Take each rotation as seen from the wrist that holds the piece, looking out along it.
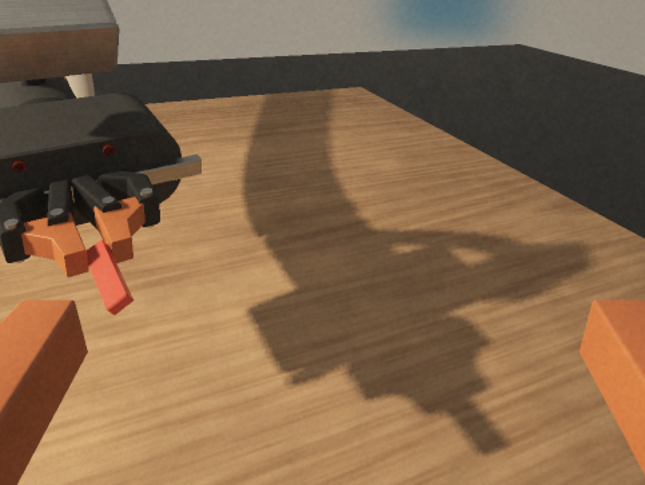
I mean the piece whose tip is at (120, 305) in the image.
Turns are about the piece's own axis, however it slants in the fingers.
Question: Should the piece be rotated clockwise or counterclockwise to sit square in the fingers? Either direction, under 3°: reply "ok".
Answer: Counterclockwise
